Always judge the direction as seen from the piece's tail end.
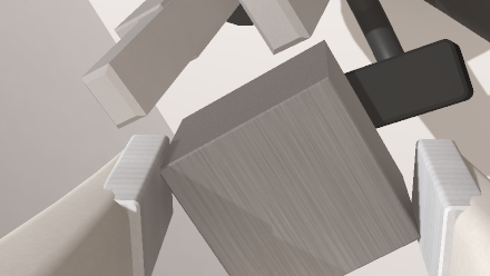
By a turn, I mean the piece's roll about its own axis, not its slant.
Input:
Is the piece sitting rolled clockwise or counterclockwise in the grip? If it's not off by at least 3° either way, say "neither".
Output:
Counterclockwise
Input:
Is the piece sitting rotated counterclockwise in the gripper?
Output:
Yes
